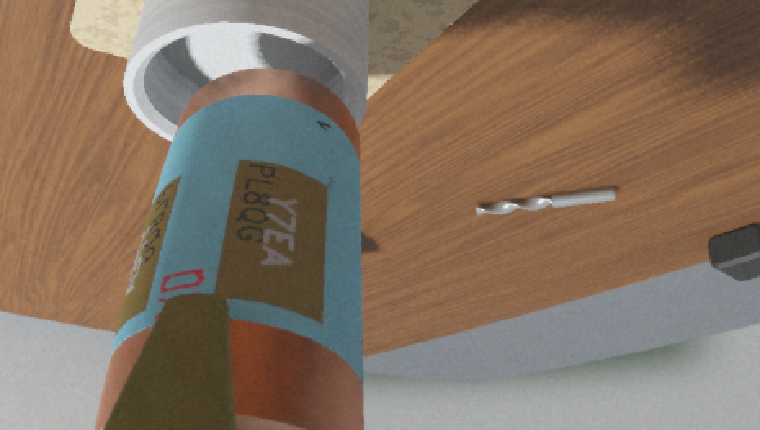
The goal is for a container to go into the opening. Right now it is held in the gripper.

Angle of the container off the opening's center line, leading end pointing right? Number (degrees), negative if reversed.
3
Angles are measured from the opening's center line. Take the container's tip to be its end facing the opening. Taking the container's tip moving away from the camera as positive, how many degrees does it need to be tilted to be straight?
-21°
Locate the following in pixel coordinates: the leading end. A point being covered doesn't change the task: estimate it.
(268, 140)
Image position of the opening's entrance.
(243, 102)
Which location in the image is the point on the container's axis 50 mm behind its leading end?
(241, 334)
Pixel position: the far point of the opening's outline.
(239, 151)
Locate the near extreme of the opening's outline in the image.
(250, 37)
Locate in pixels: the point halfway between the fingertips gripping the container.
(235, 382)
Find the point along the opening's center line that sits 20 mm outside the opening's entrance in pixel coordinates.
(233, 184)
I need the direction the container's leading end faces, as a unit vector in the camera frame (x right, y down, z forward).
[-0.05, -0.76, 0.64]
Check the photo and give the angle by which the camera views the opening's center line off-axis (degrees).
57 degrees
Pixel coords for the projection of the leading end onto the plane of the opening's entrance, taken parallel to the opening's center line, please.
(272, 109)
